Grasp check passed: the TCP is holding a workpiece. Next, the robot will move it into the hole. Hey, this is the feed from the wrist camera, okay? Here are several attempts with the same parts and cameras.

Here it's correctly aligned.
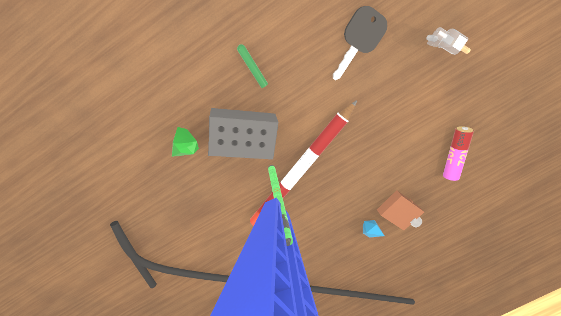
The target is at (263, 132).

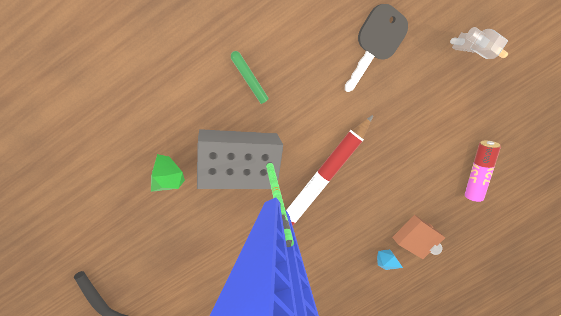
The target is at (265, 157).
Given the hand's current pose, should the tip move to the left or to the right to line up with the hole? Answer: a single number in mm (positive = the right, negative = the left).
-0.9

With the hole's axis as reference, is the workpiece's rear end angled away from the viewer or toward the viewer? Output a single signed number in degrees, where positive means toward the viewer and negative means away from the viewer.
-4

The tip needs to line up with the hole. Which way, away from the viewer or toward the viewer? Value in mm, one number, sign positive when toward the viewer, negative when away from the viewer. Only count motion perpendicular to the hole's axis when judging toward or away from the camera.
0.6

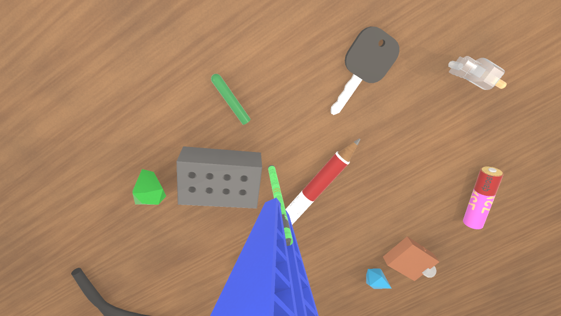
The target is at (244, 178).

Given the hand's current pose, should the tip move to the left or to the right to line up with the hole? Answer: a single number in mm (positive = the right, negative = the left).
-16.8

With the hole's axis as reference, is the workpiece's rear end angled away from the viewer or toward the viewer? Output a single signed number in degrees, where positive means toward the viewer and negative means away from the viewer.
0

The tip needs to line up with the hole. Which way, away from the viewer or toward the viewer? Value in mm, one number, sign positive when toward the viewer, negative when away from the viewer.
-9.9

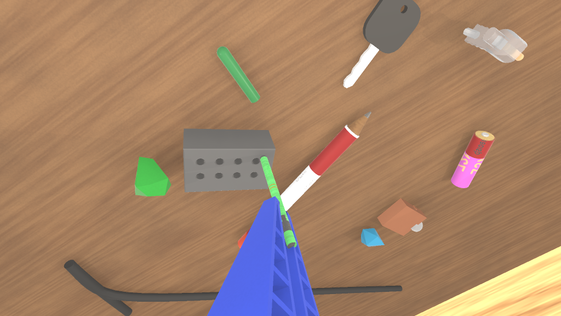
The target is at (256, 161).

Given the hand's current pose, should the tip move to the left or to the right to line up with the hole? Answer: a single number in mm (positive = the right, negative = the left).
-4.5

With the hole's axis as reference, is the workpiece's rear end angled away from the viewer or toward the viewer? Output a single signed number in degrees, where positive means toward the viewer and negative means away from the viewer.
1

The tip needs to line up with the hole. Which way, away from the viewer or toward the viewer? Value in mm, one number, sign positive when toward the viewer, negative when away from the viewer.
-2.0

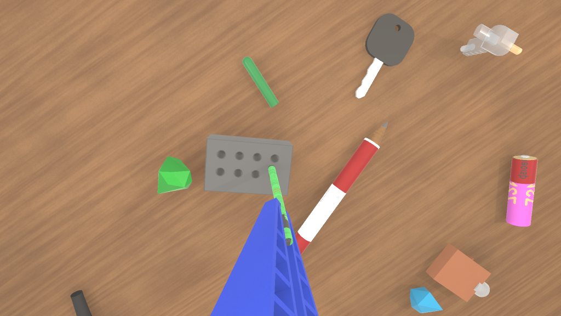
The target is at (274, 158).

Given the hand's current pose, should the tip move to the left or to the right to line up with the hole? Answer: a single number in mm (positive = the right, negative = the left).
2.1

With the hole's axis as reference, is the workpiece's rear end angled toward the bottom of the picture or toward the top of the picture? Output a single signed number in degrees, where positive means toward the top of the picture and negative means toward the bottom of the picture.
-16

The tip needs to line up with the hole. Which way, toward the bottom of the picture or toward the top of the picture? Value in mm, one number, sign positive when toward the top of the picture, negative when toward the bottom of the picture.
5.2

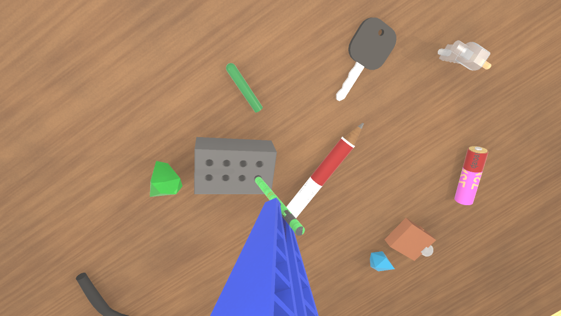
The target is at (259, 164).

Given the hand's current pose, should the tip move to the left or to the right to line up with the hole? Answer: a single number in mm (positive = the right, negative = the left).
3.6

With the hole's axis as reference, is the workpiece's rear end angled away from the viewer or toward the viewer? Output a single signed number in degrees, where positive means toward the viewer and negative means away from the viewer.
6

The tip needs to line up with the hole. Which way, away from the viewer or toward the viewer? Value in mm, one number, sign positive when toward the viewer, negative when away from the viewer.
1.1

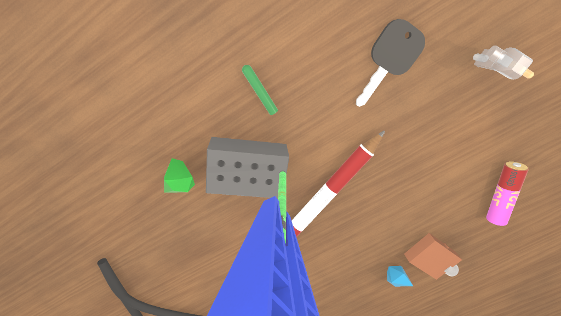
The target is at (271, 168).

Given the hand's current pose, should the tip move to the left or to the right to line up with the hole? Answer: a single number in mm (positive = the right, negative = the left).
-6.5

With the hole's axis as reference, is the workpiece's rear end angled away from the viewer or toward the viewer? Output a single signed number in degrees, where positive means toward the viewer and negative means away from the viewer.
3

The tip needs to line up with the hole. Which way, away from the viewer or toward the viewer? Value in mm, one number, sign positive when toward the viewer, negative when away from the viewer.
-1.1

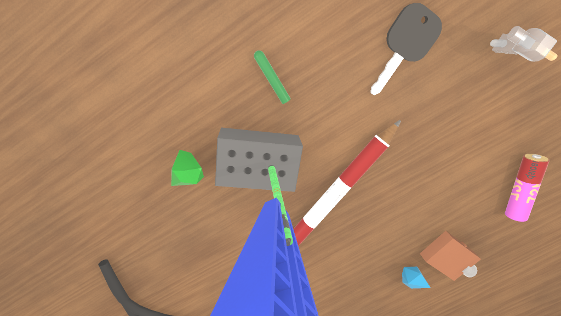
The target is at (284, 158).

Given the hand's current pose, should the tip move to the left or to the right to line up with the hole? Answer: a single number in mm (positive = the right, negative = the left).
8.3

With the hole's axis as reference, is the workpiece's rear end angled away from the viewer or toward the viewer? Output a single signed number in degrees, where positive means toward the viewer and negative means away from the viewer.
-5

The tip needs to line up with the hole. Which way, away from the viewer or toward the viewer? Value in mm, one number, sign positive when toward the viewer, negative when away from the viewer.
2.3
